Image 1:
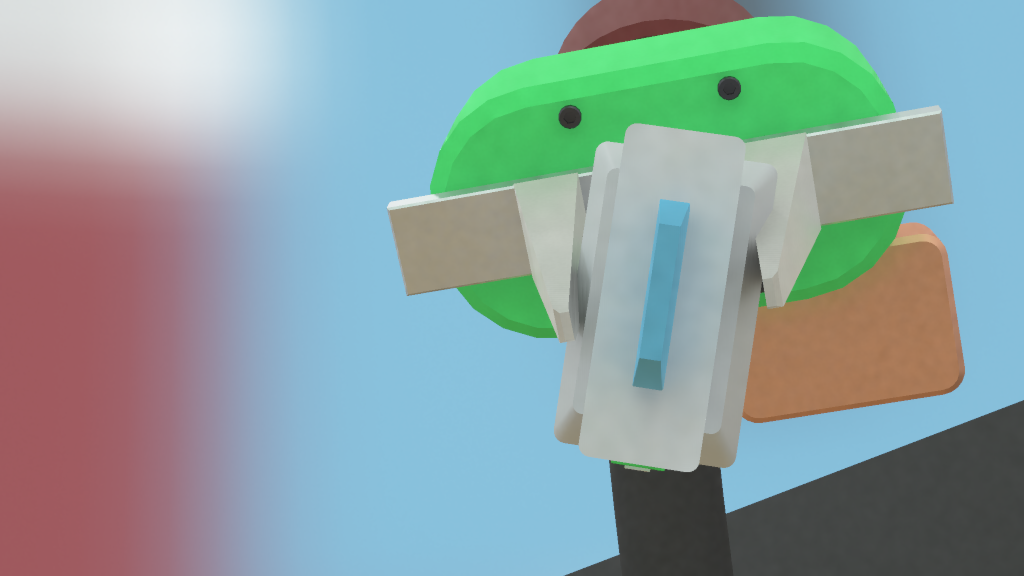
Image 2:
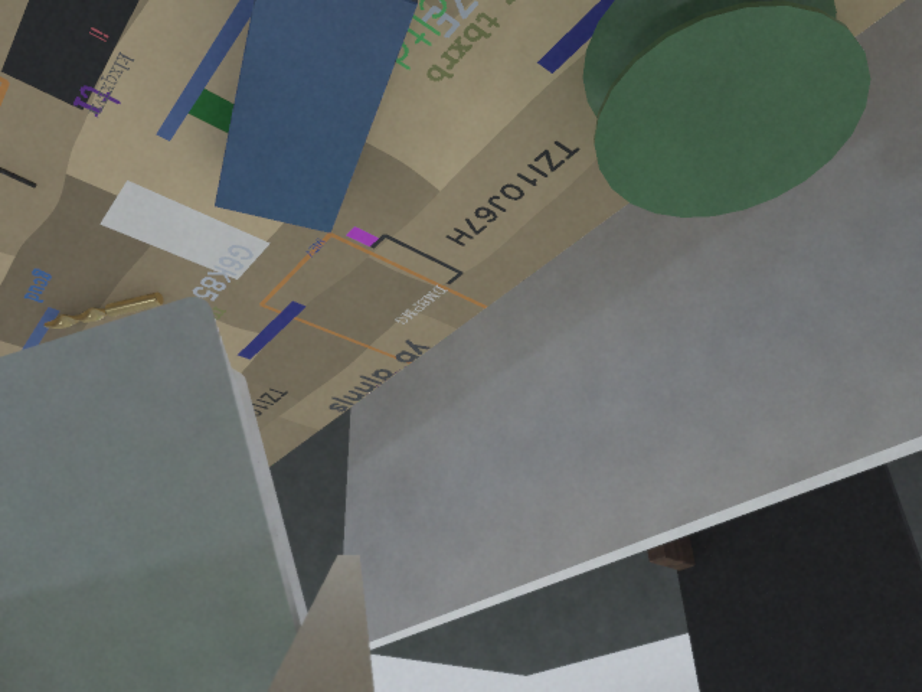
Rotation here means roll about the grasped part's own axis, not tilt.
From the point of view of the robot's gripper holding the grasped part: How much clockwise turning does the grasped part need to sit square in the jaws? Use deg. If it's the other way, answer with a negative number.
18
